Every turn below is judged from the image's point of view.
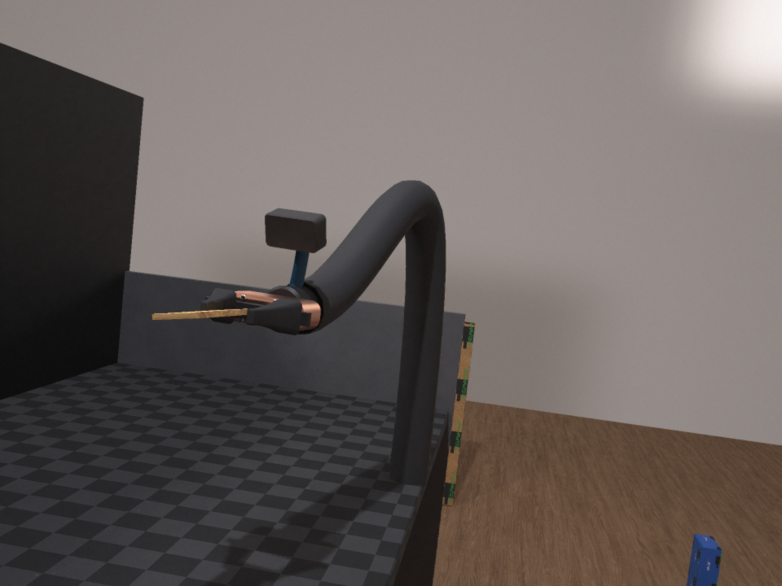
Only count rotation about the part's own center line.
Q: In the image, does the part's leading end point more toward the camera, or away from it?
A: toward
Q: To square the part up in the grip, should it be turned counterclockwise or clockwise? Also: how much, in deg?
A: clockwise, 10.3°
